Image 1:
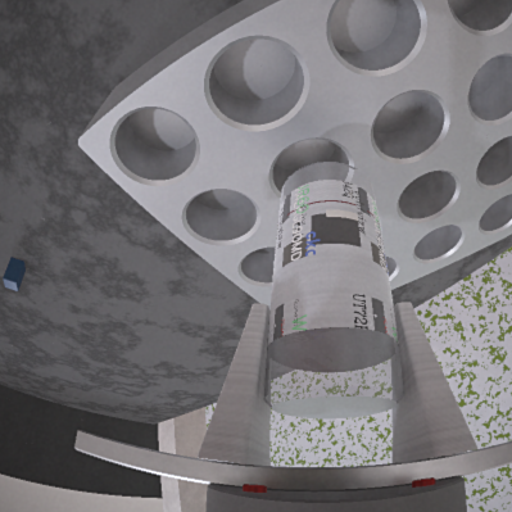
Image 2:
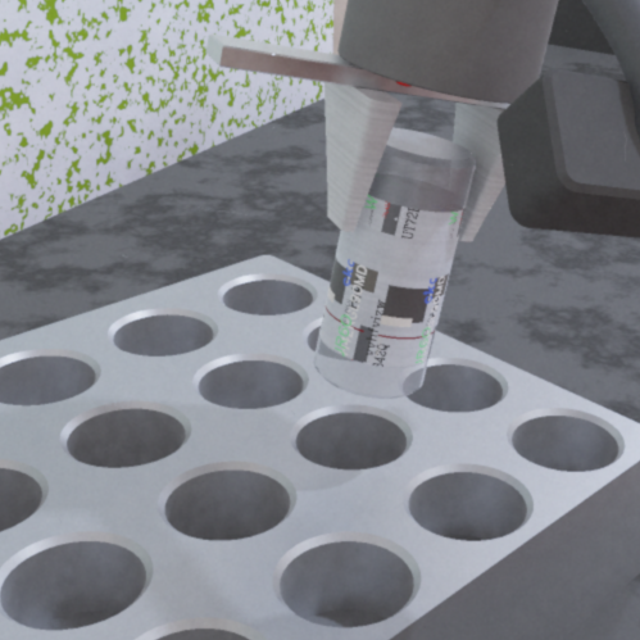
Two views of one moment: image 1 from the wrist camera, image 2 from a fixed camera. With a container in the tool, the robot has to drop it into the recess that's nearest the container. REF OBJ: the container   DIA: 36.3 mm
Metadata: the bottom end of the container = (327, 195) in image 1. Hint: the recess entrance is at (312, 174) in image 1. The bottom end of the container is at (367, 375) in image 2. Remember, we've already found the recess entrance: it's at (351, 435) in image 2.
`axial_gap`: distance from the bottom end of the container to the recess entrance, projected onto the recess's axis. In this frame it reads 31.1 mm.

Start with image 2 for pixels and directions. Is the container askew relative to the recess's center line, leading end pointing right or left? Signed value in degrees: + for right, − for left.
-10
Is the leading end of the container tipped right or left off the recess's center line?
left
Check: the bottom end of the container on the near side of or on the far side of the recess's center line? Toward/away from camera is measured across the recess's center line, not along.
near side
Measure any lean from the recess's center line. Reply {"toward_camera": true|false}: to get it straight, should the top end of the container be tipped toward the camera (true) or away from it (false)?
{"toward_camera": true}
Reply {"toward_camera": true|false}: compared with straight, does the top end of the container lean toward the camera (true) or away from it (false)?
{"toward_camera": false}
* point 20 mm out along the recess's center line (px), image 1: (320, 202)
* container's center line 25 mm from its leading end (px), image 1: (329, 245)
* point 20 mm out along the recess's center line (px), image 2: (353, 385)
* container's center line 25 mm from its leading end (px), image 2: (383, 306)
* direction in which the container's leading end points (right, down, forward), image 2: [-0.24, 0.92, 0.29]
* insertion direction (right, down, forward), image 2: [-0.08, 0.91, 0.40]
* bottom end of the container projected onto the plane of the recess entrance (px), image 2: (364, 456)
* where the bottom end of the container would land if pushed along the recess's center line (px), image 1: (313, 151)
